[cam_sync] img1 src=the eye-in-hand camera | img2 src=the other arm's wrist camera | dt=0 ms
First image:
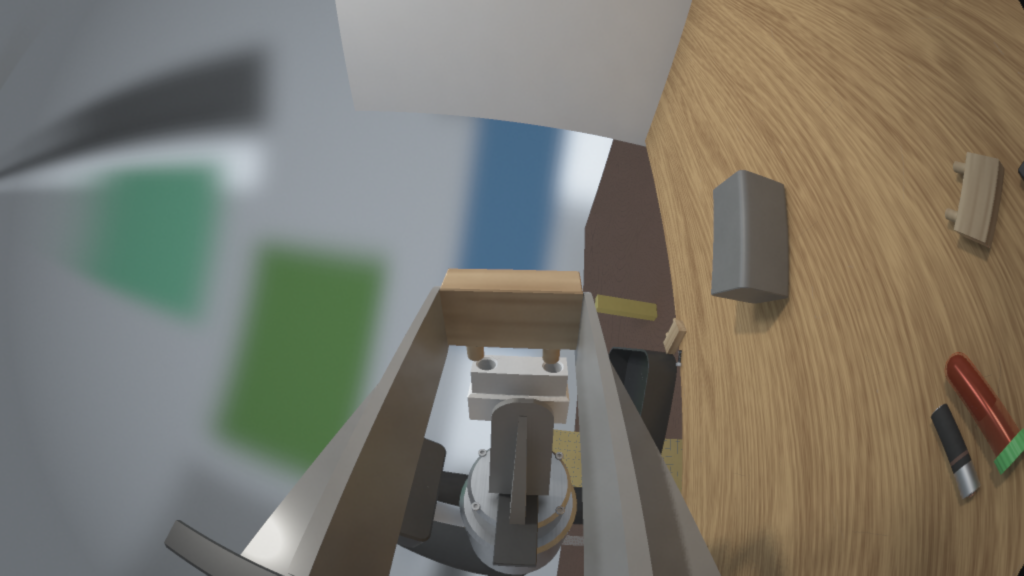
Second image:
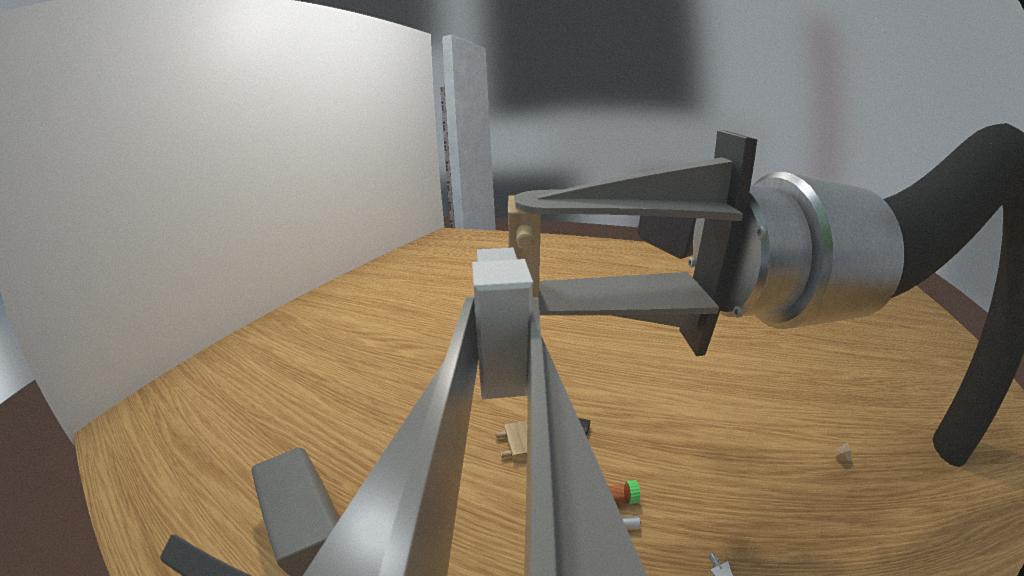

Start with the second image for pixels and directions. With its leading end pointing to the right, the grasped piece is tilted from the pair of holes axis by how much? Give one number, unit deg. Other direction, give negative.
-7

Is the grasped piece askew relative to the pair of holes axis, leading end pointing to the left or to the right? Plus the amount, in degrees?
Left, 7 degrees

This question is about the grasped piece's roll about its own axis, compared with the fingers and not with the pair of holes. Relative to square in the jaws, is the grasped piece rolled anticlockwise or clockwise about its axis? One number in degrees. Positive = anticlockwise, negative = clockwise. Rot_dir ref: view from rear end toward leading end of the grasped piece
0
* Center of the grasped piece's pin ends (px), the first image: [513, 358]
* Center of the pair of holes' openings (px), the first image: [519, 365]
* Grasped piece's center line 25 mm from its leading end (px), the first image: [511, 292]
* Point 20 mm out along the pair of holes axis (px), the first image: [521, 316]
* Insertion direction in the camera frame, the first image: [0.00, 0.90, 0.44]
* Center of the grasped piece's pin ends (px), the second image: [525, 275]
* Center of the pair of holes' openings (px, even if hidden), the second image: [496, 299]
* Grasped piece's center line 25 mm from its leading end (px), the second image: [523, 243]
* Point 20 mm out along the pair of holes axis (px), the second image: [491, 269]
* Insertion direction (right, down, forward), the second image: [0.11, 0.49, -0.86]
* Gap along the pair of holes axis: 11 mm
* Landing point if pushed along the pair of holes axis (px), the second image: [531, 292]
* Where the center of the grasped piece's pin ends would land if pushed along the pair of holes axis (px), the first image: [512, 384]
